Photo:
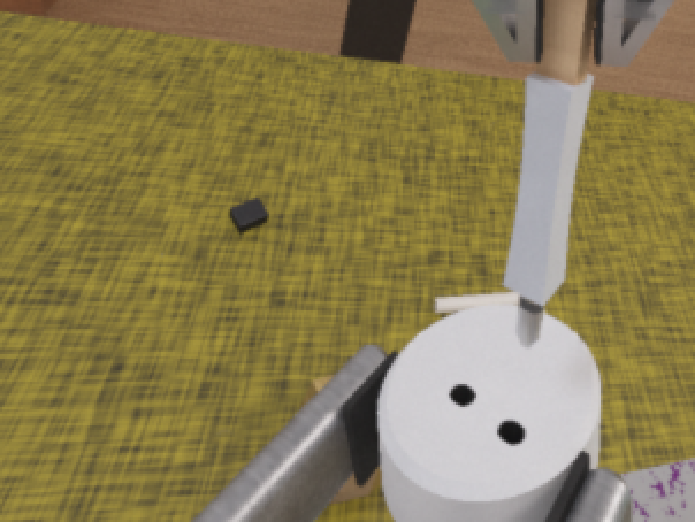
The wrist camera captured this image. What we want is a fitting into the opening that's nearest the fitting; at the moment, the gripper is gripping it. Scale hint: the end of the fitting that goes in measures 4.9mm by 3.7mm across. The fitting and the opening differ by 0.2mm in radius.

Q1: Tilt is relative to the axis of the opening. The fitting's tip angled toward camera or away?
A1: away
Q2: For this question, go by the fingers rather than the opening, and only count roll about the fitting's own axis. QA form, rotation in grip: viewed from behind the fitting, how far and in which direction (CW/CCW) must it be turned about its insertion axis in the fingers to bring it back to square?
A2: 28° CCW
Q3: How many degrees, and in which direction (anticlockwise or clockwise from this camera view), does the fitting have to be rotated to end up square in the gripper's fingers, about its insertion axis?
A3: 28°, anticlockwise
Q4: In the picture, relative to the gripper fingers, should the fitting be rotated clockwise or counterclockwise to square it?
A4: It should be rotated counterclockwise.
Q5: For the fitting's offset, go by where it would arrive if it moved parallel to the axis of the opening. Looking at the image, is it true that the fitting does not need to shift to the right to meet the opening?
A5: Yes
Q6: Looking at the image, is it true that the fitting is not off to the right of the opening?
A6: No
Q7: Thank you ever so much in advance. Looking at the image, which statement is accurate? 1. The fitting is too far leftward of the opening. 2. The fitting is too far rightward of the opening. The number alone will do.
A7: 2
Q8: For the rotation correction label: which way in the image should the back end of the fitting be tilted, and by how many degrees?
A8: Left, 6°
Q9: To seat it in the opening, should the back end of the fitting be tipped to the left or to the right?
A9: left
